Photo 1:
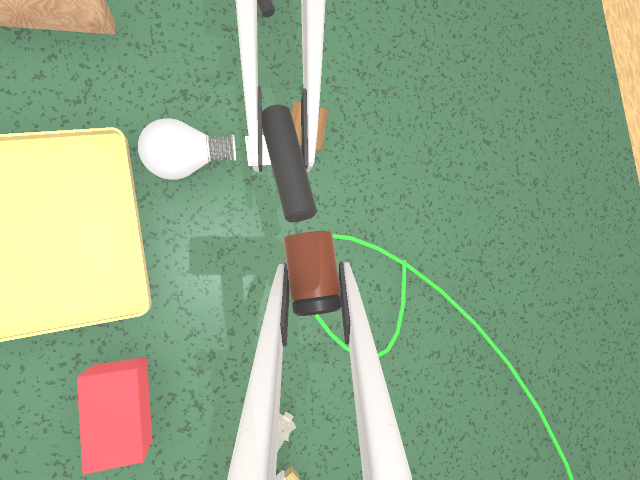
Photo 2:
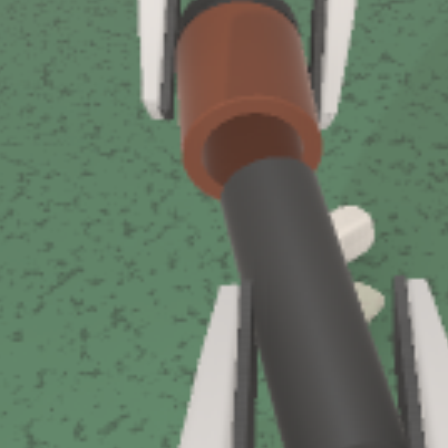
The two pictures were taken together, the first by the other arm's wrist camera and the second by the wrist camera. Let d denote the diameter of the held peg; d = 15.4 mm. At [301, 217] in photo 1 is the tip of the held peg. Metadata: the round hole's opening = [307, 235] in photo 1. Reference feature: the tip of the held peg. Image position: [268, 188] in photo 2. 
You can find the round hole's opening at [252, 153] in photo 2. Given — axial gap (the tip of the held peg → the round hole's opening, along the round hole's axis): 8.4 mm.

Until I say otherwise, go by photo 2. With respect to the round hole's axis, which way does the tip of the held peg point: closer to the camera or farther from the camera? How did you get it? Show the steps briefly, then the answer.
Tip at [268, 188]
30 mm back along its center line: [313, 338]
If it were straight, that would be at [289, 331]
The difference has a component of 12.3 px farther from the camera
At about 4.98 px/mm, that's 12.3 / 4.98 = 2.5 mm
Its back end leans asin(2.5 / 30) = 5° that way, so its tip points closer to the camera
So: closer
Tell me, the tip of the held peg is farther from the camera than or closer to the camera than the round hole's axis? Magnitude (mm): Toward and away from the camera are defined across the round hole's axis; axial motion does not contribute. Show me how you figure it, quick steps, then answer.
Photo 2: tip at [268, 188], round hole at [252, 153]
Photo 1: tip at [301, 217], round hole at [307, 235]
Let g be the gap along the axis, d the offset away from photo 2's camera, and s the offset to the right in photo 2
s ≈ 1.6 mm
In photo 2 it looks 5.7 mm out along the axis: 0.63 g + 0.78 d - 0.01 s = 5.7
In photo 1 it looks 8.3 mm out along the axis: 0.99 g - 0.12 d + 0.02 s = 8.3
Solving: g = 8.4 mm, d = 0.5 mm
So: 0.5 mm farther
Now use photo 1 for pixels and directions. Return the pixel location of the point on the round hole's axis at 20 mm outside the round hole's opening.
[302, 192]
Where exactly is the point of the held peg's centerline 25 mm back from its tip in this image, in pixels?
[288, 167]
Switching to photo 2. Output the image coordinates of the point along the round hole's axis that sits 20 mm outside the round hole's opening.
[264, 238]
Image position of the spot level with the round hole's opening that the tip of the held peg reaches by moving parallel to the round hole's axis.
[263, 155]
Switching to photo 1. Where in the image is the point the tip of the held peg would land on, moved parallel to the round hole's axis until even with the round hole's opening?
[304, 235]
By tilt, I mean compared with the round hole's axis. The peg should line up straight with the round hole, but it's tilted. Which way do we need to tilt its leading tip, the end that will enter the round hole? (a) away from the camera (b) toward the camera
a
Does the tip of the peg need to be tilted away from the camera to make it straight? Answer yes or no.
yes
